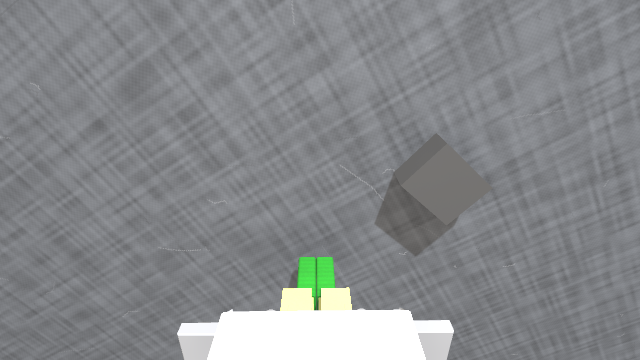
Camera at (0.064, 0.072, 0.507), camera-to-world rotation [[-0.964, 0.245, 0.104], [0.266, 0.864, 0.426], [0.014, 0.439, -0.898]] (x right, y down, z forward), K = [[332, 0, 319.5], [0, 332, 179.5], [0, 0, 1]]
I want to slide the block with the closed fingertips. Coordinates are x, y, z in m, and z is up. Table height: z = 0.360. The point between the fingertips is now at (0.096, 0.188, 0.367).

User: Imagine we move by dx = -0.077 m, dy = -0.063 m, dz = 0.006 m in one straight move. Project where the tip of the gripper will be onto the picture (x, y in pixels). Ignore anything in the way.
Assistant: (453, 120)

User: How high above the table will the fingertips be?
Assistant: 0.013 m

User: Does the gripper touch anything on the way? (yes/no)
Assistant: yes
